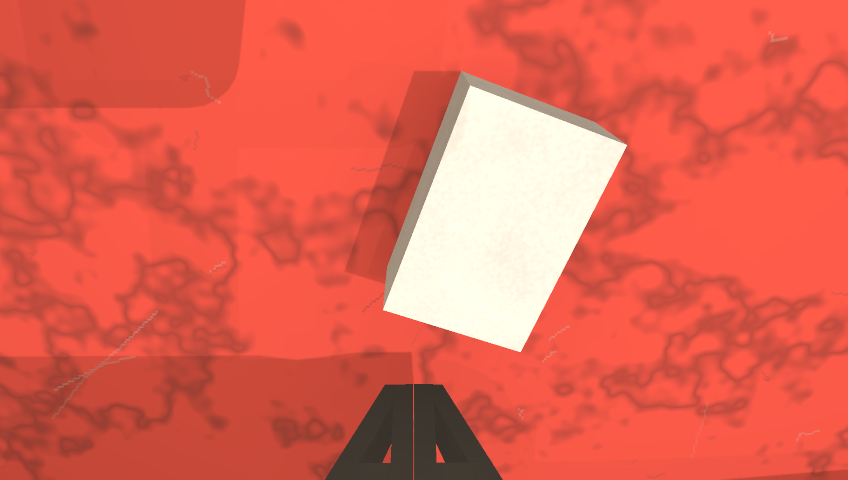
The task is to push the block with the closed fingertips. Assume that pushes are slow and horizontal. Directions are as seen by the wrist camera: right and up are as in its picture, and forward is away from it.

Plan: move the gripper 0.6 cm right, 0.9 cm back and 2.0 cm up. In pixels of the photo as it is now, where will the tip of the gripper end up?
[450, 294]

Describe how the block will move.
It slides along with almost no turn.
